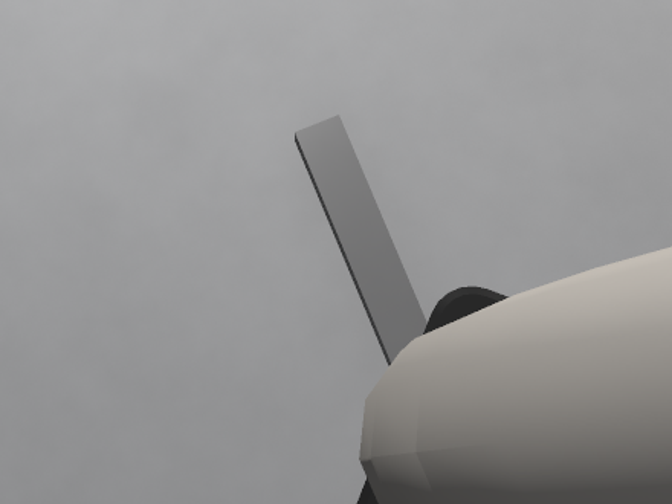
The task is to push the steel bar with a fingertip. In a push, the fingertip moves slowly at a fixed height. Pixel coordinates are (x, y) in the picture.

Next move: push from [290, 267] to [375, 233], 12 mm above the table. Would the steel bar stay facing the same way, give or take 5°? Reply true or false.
false
